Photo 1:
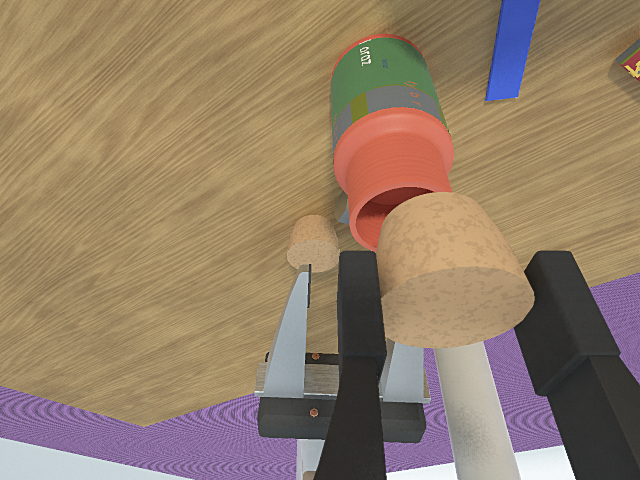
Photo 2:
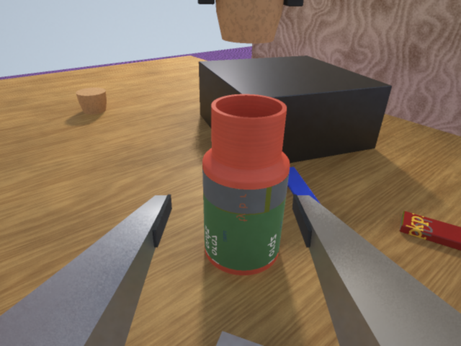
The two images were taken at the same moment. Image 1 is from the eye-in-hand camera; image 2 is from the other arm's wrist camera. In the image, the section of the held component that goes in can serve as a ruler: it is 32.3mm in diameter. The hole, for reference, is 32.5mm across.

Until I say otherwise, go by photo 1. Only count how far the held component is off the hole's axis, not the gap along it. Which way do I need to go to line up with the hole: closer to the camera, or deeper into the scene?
Deeper into the scene.
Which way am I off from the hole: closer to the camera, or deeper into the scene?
Closer to the camera.
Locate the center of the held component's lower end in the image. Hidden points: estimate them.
(431, 229)
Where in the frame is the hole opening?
(402, 221)
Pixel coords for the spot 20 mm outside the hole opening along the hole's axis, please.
(410, 268)
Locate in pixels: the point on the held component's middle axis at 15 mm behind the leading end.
(442, 277)
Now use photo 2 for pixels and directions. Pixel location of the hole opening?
(248, 105)
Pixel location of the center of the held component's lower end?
(247, 39)
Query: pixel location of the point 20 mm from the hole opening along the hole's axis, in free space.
(251, 62)
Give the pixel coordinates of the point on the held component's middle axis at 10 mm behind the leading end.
(248, 17)
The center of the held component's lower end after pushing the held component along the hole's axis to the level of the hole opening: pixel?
(245, 90)
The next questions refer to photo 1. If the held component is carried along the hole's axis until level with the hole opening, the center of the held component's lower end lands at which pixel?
(416, 163)
